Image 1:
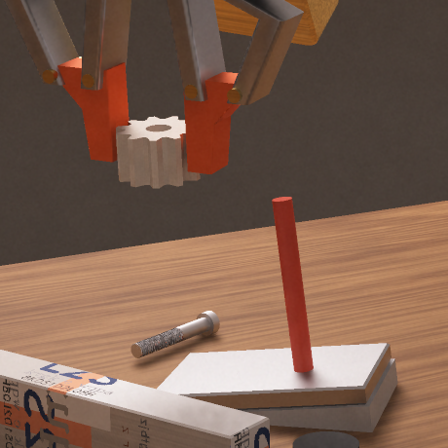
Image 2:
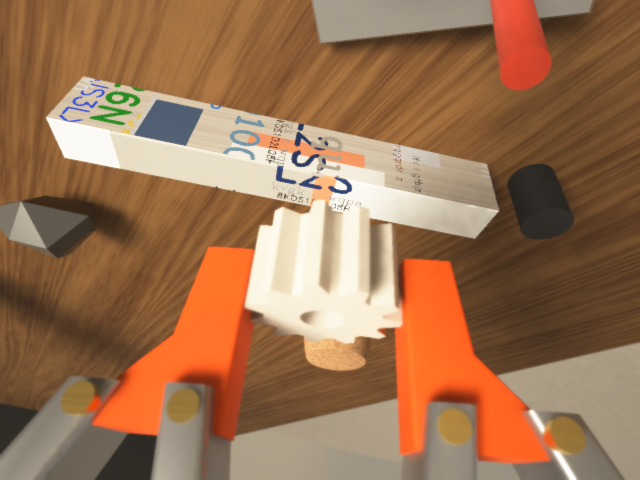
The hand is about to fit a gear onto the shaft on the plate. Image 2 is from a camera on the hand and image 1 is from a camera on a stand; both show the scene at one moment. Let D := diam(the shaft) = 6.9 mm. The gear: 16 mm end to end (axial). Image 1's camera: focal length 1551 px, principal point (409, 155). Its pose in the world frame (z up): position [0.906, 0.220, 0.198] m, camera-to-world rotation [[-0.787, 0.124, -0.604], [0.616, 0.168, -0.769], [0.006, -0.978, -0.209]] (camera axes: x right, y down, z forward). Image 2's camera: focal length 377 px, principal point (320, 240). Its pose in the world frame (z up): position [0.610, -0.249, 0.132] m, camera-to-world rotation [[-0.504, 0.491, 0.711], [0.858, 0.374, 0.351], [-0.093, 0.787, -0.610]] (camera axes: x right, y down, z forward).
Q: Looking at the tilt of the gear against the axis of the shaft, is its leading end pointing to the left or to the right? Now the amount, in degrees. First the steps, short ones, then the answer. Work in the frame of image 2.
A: Leading end at (328, 243)
10 mm back along its center line: (325, 288)
If it were straight, that would be at (317, 286)
The difference has a component of 6.6 px to the right
At about 5.24 px/mm, that's 6.6 / 5.24 = 1.3 mm
Its back end leans asin(1.3 / 10) = 7° that way, so its leading end points to the left
Final answer: Left, 7°
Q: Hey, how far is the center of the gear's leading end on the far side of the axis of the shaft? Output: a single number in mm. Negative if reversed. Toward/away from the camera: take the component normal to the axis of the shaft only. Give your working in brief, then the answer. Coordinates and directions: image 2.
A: Image 2: leading end at (328, 243), shaft at (525, 69)
Image 1: leading end at (161, 174), shaft at (282, 199)
Let g be the gap along the axis, d the offset away from image 2's camera, and s the offset to the right in image 2
s ≈ -30.4 mm
In image 2 it looks 18.7 mm out along the axis: 0.52 g + 0.78 d + 0.36 s = 18.7
In image 1 it looks 12.9 mm out along the axis: 0.98 g - 0.19 d - 0.07 s = 12.9
Solving: g = 16.3 mm, d = 27.2 mm
Final answer: 27.2
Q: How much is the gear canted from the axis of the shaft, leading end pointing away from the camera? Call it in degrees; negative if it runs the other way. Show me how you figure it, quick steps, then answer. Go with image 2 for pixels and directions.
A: Leading end at (328, 243)
10 mm back along its center line: (325, 288)
If it were straight, that would be at (317, 286)
The difference has a component of 2.5 px further from the camera
At about 2.81 px/mm, that's 2.5 / 2.81 = 0.9 mm
Its back end leans asin(0.9 / 10) = 5° that way, so its leading end points nearer to the camera
Final answer: -5
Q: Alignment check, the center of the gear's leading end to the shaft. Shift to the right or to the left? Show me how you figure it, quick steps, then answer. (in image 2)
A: Leading end at (328, 243), shaft at (525, 69)
Gap along the axis ≈ 16.3 mm
Pushed straight on, it lands at (342, 186)
Its miss has a component of 165.0 px to the left
Scale that way ≈ 5.43 px/mm
Offset = 165.0 / 5.43 = 30.4 mm
Final answer: Right
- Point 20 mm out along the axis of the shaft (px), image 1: (274, 141)
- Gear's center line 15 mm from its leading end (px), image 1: (158, 131)
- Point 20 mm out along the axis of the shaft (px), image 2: (543, 155)
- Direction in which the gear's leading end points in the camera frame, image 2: [0.07, -0.84, 0.53]
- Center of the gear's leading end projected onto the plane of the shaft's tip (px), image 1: (168, 223)
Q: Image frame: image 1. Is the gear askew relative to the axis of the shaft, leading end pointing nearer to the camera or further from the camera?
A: Further
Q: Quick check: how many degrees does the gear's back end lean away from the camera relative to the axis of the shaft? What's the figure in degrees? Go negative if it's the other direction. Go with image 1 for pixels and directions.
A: -7
